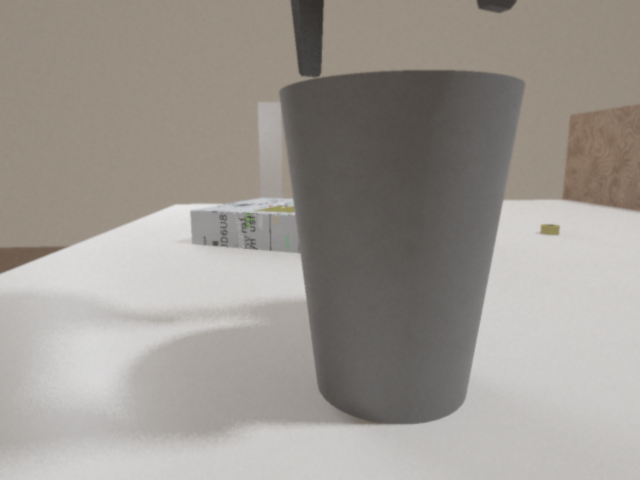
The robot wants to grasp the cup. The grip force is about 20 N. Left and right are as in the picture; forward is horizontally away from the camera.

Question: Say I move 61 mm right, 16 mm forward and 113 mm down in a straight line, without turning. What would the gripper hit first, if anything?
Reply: Nothing
